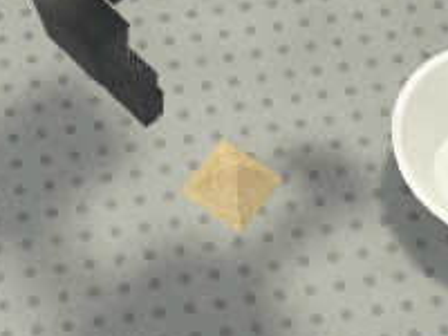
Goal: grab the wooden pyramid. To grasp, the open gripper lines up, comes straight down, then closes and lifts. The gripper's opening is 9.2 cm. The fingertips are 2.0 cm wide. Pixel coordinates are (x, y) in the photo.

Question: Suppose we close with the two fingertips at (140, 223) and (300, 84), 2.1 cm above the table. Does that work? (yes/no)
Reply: no
